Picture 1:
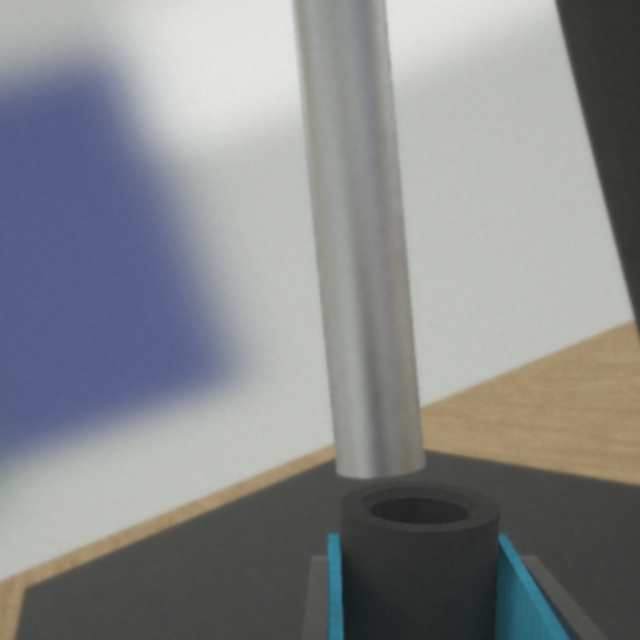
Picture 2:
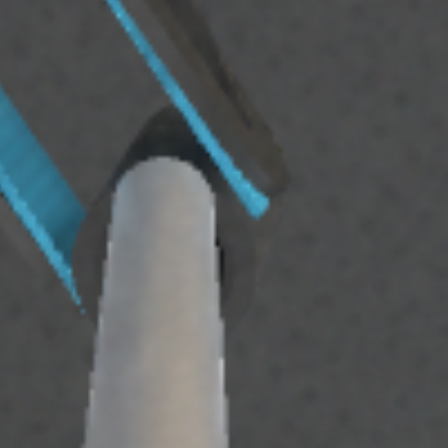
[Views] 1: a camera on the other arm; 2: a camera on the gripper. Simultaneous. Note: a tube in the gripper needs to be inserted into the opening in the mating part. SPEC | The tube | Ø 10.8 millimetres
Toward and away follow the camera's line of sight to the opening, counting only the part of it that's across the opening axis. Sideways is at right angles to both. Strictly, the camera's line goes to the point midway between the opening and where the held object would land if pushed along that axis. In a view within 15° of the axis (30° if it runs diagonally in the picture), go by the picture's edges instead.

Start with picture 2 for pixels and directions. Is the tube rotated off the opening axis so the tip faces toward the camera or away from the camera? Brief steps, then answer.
Tip at [163, 206]
50 mm back along its center line: [159, 347]
If it were straight, that would be at [92, 347]
The difference has a component of 27.9 px toward the camera
At about 10.96 px/mm, that's 27.9 / 10.96 = 2.5 mm
Its rear end leans asin(2.5 / 50) = 3° that way, so its tip points away from the camera
Final answer: away
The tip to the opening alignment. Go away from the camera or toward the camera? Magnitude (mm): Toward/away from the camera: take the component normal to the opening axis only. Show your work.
Picture 2: tip at [163, 206], opening at [164, 267]
Picture 1: tip at [380, 467], opening at [419, 504]
Let g be the gap along the axis, d the offset away from picture 2's camera, and s the offset to the right in picture 2
s ≈ -3.0 mm
In picture 2 it looks -6.0 mm out along the axis: 0.3 g + 0.95 d + 0.02 s = -6.0
In picture 1 it looks 4.2 mm out along the axis: 0.95 g + 0.19 d + 0.24 s = 4.2
Solving: g = 6.9 mm, d = -8.4 mm
Final answer: away, 8.4 mm
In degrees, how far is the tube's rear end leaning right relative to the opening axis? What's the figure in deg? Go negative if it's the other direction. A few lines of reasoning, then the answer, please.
Tip at [163, 206]
50 mm back along its center line: [159, 347]
If it were straight, that would be at [92, 347]
The difference has a component of 60.4 px right
At about 11.62 px/mm, that's 60.4 / 11.62 = 5.2 mm
Its rear end leans asin(5.2 / 50) = 6° that way, so its tip points left
Final answer: 6
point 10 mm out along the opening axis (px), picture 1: [420, 430]
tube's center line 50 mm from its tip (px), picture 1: [341, 40]
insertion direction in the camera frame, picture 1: [0.00, 0.99, 0.17]
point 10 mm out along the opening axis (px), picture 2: [152, 292]
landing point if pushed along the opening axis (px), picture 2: [171, 191]
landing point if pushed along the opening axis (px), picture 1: [380, 521]
